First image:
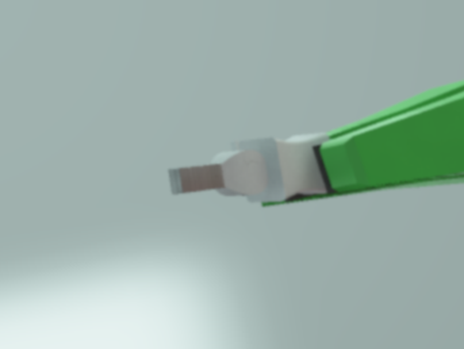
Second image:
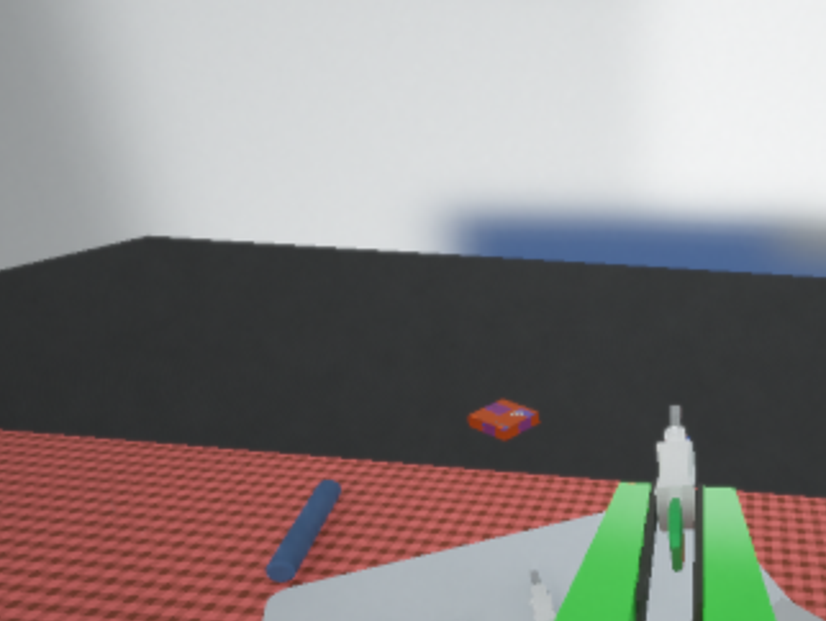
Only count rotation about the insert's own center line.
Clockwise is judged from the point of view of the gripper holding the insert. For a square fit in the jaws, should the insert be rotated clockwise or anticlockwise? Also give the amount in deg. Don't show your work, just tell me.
clockwise, 7°

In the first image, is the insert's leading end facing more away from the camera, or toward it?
toward
